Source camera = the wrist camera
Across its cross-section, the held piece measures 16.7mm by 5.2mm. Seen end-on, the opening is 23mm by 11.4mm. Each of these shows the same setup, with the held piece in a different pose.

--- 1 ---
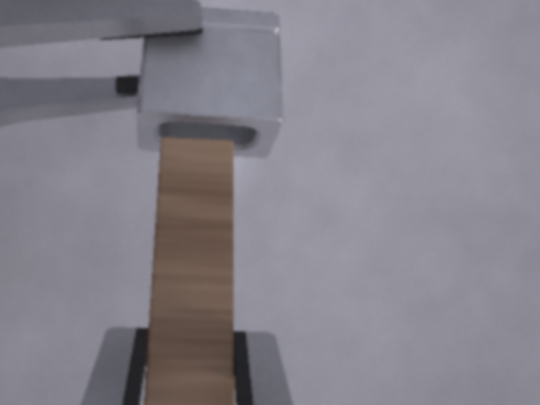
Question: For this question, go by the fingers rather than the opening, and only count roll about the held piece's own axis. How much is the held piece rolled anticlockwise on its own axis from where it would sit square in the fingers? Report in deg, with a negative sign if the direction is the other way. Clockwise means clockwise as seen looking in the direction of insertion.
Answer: -2.1

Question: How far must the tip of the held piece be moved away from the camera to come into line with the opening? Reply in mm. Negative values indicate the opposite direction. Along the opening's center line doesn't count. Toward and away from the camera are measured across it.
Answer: 2.4

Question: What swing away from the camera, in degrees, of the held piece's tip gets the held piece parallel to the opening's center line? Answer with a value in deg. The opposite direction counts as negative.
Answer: 0.0

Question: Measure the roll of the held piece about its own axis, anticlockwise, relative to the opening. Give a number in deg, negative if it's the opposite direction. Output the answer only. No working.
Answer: 0.9
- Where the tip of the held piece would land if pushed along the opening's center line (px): (197, 131)
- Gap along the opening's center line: 2.8 mm

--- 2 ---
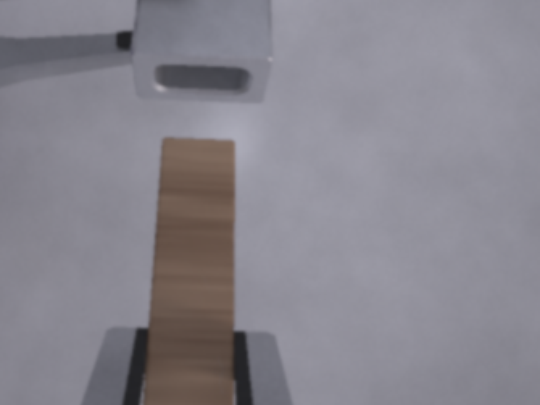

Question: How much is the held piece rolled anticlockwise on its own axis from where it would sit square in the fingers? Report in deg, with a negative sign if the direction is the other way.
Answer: 0.0

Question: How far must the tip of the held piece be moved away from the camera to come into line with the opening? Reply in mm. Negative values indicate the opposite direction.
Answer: 0.0

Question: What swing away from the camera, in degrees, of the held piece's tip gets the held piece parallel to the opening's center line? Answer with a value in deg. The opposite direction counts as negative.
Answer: 0.0

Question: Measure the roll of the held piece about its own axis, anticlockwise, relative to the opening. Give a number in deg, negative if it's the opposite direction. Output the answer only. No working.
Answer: 0.0
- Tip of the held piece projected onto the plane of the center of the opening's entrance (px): (201, 80)
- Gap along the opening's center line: 16.7 mm

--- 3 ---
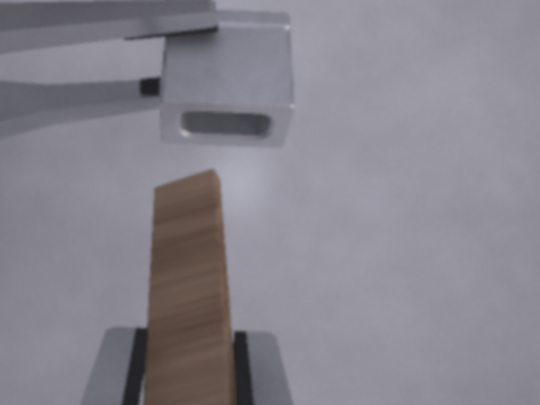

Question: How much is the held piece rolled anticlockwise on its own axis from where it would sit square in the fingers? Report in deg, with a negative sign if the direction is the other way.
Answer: 24.4

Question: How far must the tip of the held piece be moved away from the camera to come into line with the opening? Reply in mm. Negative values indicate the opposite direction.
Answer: -8.5

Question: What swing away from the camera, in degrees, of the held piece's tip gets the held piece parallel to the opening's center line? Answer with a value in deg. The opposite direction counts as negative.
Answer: -21.4

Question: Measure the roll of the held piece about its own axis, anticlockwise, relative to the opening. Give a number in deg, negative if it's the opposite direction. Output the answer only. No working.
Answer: 23.8
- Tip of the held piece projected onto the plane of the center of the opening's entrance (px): (189, 141)
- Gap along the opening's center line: 12.2 mm

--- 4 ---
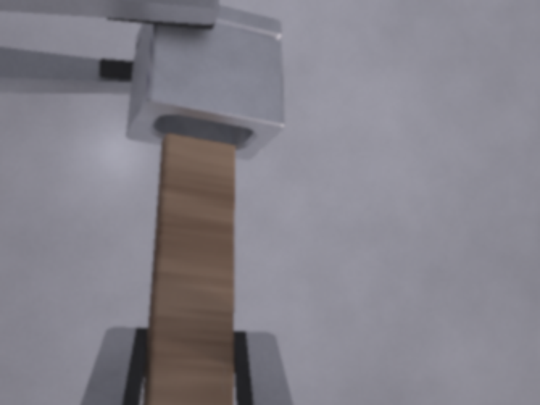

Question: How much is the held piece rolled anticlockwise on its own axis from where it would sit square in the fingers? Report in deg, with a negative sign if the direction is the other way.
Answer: -17.6

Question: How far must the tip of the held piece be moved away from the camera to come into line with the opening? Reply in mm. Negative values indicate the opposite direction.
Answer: 0.4

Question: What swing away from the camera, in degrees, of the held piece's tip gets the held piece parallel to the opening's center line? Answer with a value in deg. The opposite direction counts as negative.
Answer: 0.0

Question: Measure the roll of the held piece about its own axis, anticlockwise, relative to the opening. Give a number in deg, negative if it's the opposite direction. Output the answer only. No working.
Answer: 0.0
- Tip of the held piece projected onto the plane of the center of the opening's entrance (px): (199, 132)
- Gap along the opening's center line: 2.6 mm

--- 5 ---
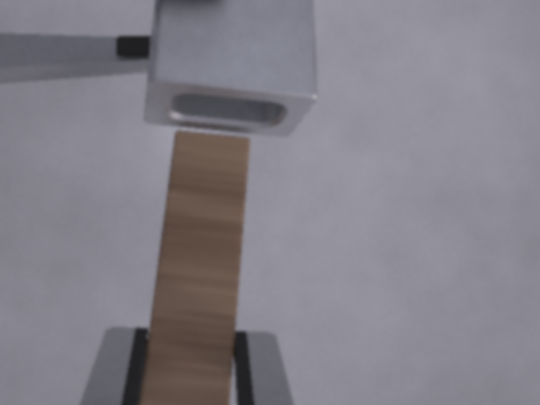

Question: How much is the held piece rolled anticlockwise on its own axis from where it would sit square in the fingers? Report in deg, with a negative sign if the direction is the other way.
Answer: 0.1

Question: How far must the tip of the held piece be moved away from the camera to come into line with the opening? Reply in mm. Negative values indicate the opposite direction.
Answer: -11.9

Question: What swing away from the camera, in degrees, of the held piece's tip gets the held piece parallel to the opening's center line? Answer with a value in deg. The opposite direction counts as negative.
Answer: 2.4

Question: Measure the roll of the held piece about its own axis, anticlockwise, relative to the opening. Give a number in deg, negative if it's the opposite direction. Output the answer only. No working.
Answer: 7.3
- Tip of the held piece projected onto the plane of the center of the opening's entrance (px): (212, 133)
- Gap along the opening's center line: 0.7 mm

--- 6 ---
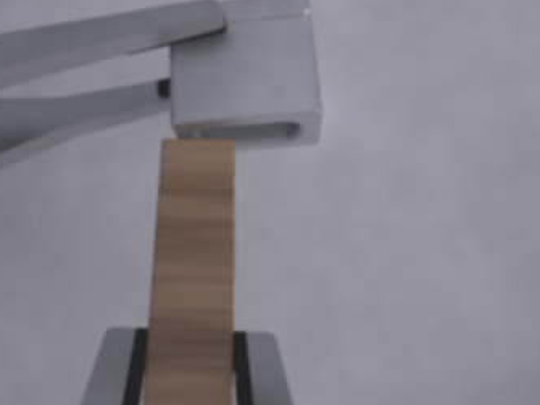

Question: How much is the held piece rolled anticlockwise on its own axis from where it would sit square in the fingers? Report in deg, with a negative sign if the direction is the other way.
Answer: 4.5

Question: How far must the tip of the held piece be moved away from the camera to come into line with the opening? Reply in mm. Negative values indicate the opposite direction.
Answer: -0.9

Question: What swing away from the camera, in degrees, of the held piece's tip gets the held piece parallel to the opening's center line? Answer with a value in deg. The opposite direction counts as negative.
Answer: -5.3

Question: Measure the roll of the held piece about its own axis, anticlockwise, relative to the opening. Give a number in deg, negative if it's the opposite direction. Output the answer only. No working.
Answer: -5.1
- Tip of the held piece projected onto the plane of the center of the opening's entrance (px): (198, 139)
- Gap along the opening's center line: 0.8 mm

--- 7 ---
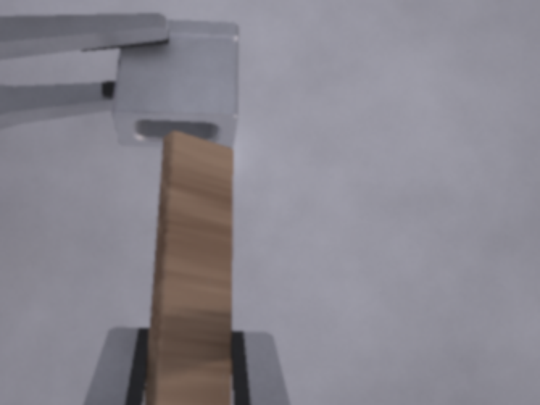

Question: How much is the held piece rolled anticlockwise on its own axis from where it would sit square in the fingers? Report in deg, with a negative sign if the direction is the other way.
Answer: -31.3

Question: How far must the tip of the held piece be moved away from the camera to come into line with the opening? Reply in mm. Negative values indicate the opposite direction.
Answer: 21.4

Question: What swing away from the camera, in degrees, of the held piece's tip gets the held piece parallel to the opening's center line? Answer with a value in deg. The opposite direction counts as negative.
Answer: 0.0

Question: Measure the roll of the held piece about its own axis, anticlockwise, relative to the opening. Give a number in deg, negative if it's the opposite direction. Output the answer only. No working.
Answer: -31.3
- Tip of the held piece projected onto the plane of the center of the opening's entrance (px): (201, 93)
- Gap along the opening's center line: 13.0 mm

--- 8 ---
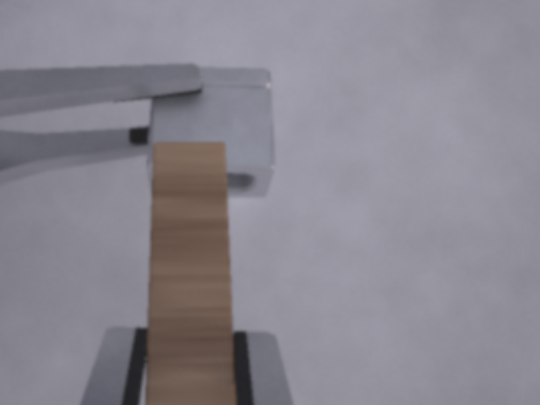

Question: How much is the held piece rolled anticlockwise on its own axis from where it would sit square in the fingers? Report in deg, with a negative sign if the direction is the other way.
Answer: 1.0

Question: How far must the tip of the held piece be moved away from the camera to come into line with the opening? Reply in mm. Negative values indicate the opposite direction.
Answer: 22.5

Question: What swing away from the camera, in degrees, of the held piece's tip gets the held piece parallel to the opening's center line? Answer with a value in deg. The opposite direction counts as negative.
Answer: -1.8

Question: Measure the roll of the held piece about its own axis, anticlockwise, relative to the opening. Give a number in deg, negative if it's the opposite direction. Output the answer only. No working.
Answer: 0.9
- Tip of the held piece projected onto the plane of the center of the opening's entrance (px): (189, 144)
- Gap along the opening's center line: 0.4 mm
